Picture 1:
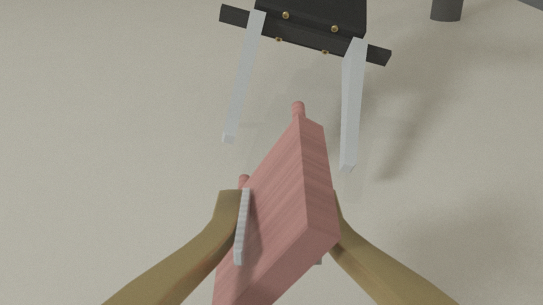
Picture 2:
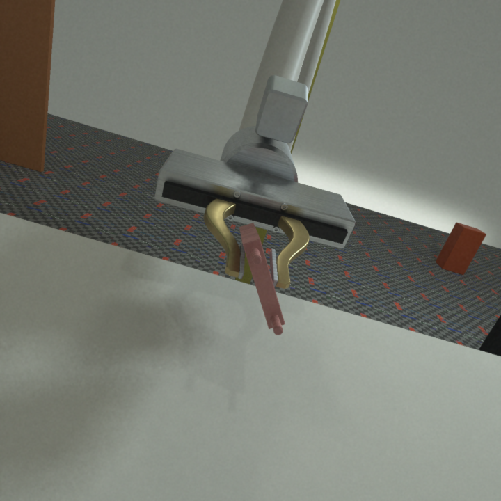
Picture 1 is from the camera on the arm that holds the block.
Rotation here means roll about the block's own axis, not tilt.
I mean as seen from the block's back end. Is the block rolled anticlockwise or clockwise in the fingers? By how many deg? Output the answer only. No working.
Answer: Clockwise, 32°

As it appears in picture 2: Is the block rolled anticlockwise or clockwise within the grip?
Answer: Anticlockwise

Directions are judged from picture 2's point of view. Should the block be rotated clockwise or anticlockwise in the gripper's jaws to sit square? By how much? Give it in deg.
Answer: Clockwise, 32°
